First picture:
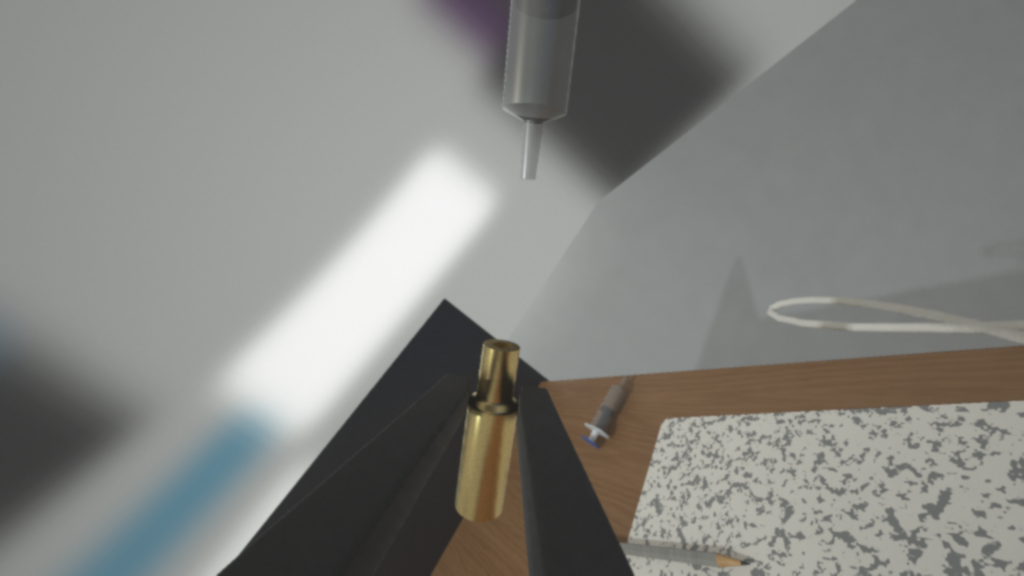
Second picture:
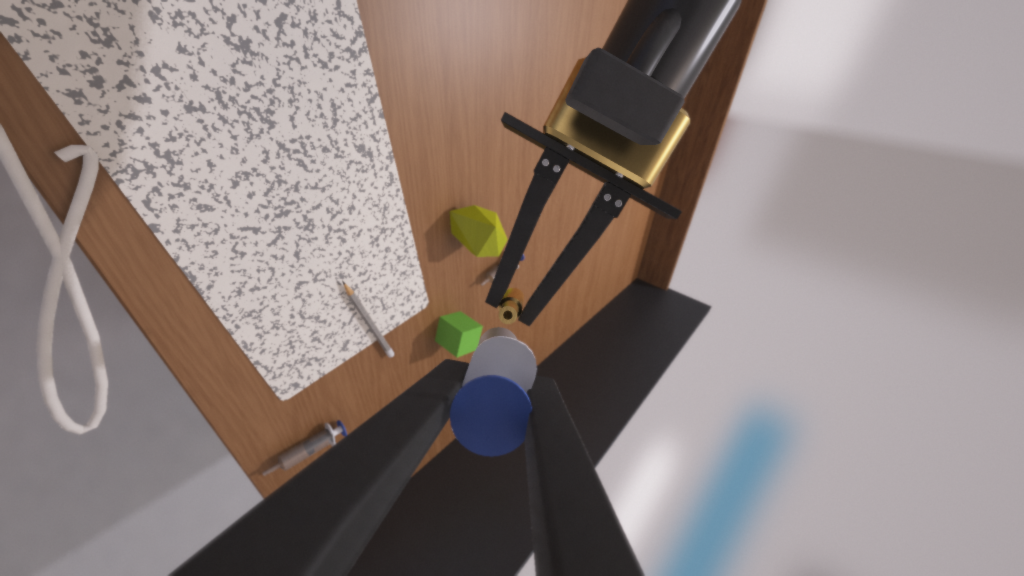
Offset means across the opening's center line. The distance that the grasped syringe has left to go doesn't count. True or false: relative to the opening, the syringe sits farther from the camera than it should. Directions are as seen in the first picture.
False
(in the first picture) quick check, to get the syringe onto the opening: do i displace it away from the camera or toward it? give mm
away from the camera, 1 mm
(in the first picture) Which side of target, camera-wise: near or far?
Near.
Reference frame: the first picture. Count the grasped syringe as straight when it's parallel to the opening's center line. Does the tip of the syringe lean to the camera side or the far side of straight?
It leans to the far side, by 5°.
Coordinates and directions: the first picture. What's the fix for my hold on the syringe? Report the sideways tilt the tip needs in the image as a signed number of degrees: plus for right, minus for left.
-3°
